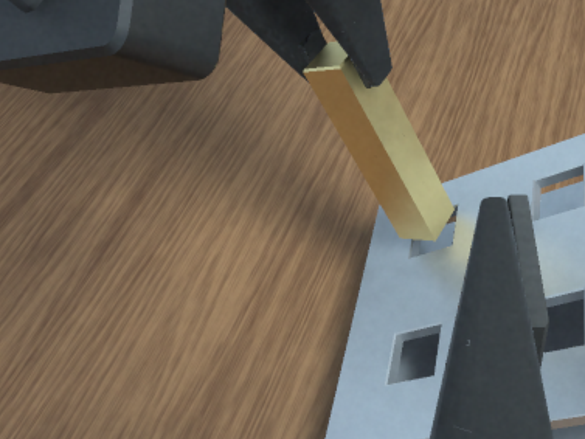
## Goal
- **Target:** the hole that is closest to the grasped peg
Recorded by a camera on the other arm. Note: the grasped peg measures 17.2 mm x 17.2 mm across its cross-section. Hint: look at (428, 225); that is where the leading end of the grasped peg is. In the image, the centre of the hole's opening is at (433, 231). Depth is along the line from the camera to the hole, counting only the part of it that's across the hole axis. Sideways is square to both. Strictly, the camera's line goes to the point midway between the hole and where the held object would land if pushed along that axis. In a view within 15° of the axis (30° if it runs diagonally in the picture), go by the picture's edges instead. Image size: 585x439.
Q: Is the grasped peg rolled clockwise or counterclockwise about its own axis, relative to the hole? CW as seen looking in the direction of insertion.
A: Clockwise

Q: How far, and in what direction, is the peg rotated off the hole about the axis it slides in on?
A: 16.5 degrees clockwise

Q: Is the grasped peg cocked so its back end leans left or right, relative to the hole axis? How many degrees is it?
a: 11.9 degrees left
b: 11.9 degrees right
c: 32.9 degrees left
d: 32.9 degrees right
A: b

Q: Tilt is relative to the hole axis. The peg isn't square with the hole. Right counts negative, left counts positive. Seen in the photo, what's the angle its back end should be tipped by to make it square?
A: 11.9°
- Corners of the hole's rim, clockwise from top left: (416, 218), (456, 205), (451, 244), (409, 257)
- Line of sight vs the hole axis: 52.5 degrees
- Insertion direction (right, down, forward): [0.56, 0.63, 0.53]
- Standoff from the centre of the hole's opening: 3.4 mm
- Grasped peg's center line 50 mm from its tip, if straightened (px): (350, 144)
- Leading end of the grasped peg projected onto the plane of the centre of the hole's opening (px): (432, 230)
